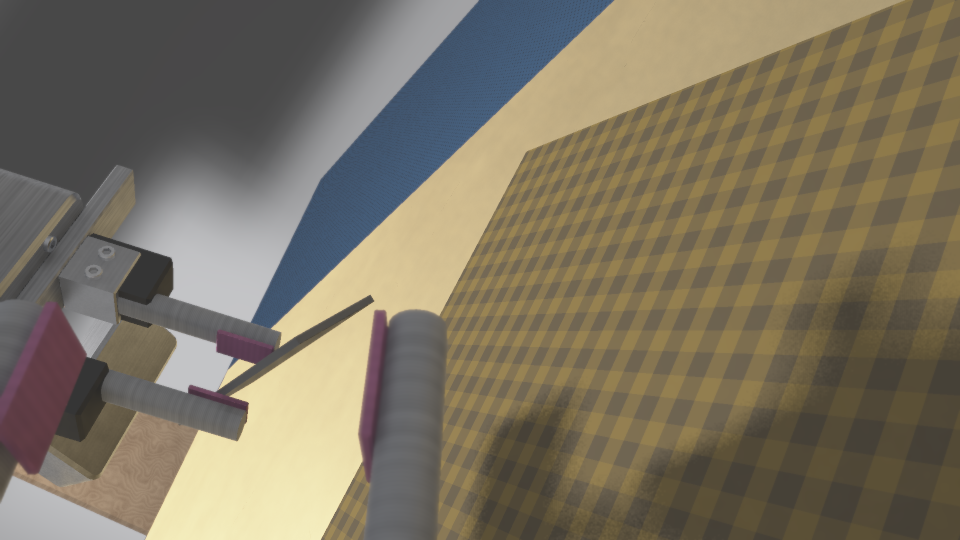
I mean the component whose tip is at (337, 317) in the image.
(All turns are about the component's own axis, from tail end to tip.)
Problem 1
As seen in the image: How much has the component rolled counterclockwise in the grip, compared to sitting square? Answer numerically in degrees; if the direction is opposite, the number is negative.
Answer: -31

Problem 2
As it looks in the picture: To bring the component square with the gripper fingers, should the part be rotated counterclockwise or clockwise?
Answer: Counterclockwise

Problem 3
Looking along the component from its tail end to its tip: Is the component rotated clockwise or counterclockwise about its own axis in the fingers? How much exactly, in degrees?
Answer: Counterclockwise, 31°

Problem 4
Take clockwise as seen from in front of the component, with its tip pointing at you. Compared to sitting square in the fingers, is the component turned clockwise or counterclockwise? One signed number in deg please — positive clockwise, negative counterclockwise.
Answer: +31
